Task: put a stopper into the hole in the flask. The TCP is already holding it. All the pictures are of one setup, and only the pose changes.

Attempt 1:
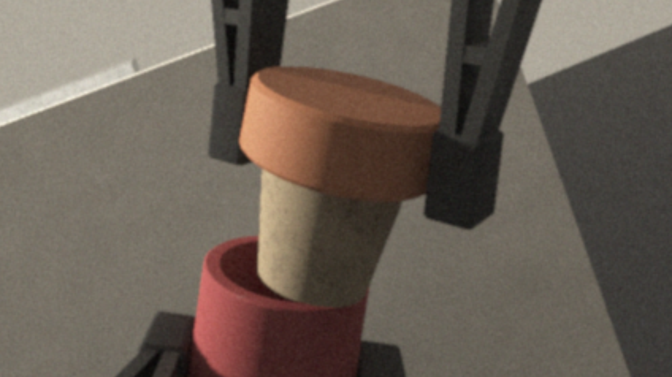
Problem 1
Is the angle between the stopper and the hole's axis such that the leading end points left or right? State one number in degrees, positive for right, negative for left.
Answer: -3
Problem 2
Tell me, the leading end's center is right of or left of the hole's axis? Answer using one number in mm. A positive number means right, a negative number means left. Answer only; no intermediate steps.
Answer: 5
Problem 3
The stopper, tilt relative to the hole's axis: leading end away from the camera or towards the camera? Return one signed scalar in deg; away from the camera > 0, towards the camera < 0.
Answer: 2
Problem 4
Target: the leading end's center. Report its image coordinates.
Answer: [312, 276]
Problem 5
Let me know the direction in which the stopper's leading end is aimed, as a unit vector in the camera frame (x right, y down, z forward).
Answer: [-0.20, 0.97, 0.13]
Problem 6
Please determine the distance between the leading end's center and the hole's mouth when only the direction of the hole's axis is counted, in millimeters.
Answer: 2 mm

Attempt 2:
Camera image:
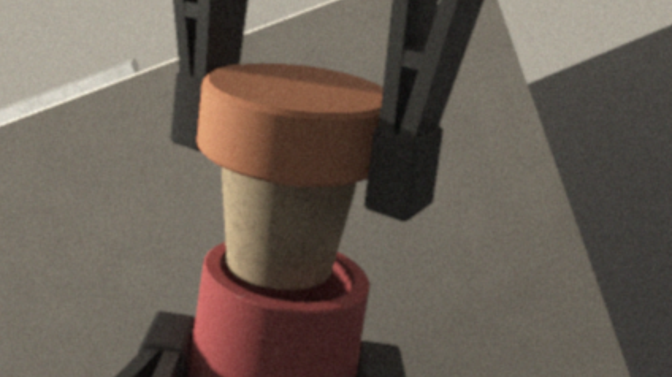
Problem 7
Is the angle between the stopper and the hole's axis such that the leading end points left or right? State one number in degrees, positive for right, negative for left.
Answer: 2
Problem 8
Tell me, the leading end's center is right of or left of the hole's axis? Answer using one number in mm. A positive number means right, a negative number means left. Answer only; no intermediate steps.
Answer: -2
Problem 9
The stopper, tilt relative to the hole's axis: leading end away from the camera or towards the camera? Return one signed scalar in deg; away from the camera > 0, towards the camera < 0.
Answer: 3
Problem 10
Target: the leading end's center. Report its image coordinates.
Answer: [279, 262]
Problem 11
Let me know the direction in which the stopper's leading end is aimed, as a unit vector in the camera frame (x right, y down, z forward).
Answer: [-0.11, 0.98, 0.15]
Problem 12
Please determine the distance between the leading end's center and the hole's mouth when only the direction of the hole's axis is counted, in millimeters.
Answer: 1 mm

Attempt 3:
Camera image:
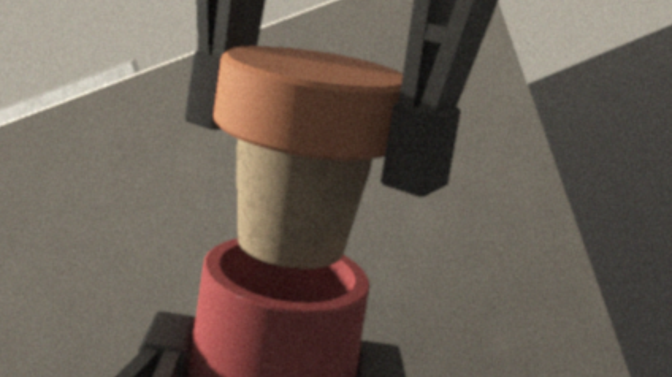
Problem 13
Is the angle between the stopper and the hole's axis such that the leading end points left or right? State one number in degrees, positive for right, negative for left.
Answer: 0
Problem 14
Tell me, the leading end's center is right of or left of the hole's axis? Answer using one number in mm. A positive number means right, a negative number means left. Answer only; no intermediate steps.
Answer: 0
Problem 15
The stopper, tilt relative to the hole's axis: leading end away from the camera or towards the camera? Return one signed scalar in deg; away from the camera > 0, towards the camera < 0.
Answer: 0
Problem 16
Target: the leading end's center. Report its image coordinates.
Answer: [290, 244]
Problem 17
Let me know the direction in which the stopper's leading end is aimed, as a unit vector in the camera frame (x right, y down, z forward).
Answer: [-0.14, 0.98, 0.10]
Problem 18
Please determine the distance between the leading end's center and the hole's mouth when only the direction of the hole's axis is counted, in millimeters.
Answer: 5 mm

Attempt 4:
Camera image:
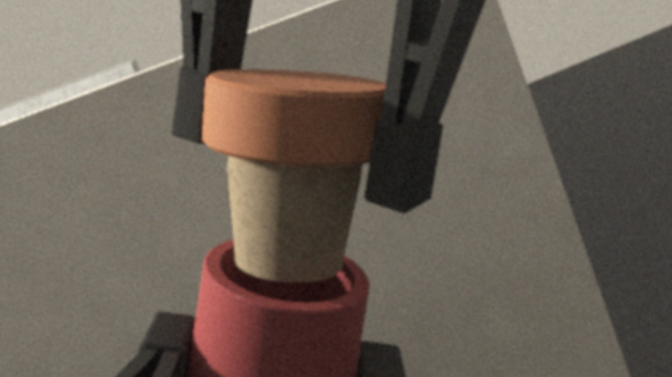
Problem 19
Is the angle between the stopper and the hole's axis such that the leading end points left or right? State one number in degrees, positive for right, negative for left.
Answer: 5
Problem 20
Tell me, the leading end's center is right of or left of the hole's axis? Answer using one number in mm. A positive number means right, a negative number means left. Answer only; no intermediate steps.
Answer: 0
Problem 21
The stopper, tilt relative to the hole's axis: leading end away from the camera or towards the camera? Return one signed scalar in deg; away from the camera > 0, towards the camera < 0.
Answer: -4
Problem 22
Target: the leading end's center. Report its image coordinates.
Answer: [288, 262]
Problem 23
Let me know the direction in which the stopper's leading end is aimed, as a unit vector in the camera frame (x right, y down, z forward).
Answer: [-0.06, 1.00, 0.02]
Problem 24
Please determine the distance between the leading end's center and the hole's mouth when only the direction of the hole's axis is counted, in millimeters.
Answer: 1 mm

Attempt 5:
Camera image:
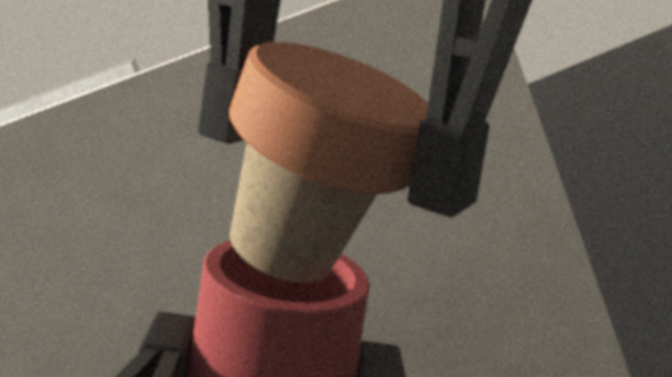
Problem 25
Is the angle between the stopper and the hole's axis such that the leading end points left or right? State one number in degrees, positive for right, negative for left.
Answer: -11
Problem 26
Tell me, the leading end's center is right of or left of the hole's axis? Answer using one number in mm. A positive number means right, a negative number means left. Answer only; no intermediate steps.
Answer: -2
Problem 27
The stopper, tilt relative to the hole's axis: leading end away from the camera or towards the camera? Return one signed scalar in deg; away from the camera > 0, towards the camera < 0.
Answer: 6
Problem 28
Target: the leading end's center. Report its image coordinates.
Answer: [281, 248]
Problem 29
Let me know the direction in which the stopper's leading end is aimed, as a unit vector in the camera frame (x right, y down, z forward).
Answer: [-0.33, 0.92, 0.21]
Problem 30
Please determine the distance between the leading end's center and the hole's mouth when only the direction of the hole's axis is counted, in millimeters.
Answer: 5 mm

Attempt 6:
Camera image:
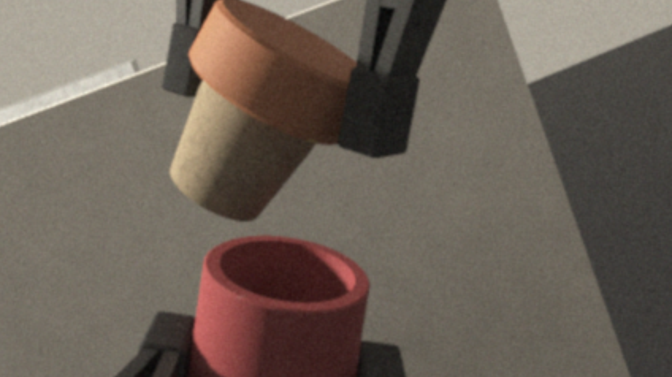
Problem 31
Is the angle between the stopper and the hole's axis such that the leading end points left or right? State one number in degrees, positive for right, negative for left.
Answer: -21
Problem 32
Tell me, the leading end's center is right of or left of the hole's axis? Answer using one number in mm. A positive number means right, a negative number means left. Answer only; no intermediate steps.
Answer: -17
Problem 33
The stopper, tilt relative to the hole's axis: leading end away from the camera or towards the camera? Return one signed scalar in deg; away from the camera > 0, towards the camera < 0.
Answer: 4
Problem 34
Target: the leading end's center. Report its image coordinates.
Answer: [215, 190]
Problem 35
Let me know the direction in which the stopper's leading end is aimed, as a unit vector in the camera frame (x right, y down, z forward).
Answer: [-0.48, 0.86, 0.14]
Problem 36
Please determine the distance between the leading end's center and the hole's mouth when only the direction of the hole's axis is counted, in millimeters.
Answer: 11 mm
